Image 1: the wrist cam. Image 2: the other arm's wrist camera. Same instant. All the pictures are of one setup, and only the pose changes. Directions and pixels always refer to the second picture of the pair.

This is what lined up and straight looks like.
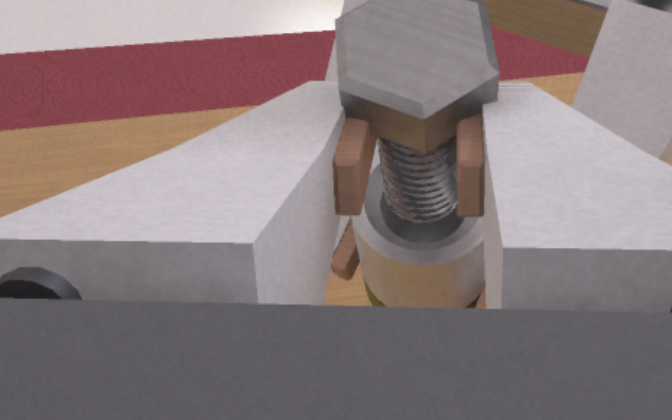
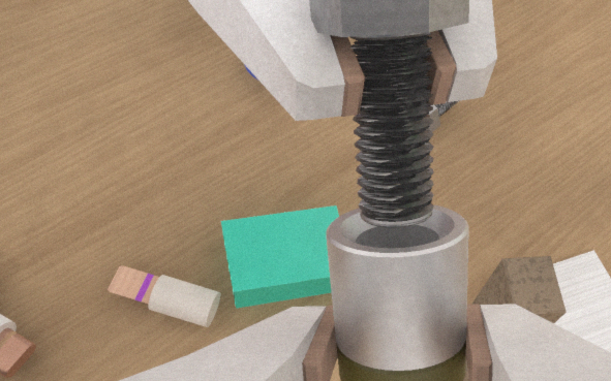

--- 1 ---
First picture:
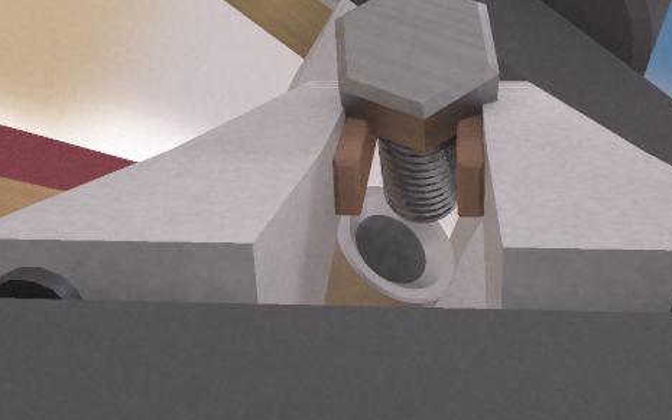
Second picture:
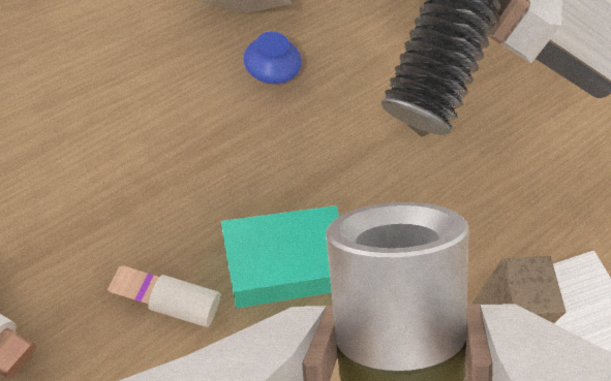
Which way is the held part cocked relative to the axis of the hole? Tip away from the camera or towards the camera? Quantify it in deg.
24 degrees towards
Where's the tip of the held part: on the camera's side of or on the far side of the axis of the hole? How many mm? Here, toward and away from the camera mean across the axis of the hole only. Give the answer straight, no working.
4 mm to the far side
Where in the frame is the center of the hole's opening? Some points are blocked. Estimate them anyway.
[396, 225]
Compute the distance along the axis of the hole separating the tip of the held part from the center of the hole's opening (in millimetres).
13

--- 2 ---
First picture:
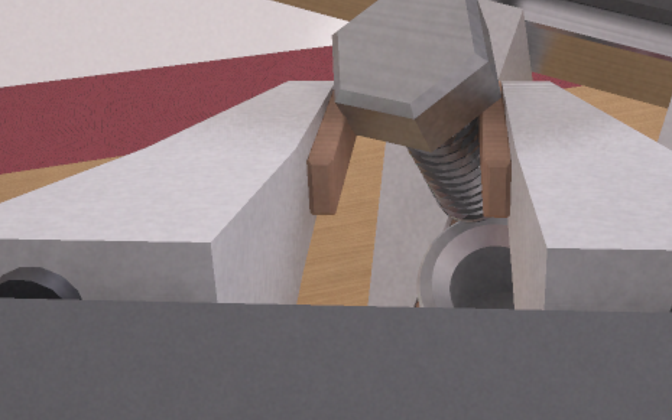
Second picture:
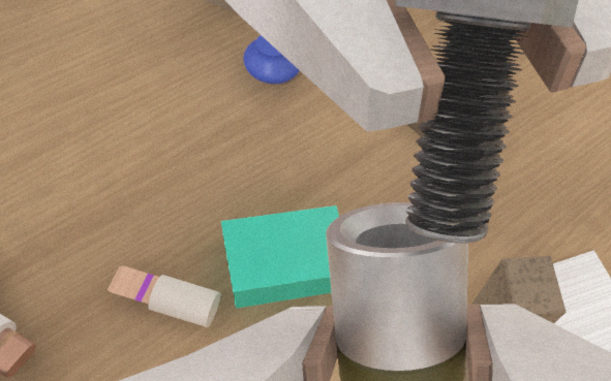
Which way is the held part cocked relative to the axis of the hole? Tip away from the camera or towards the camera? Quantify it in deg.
4 degrees towards
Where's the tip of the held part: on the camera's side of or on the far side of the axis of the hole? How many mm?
9 mm to the camera's side
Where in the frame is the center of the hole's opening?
[396, 225]
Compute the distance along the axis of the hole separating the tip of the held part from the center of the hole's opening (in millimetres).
3
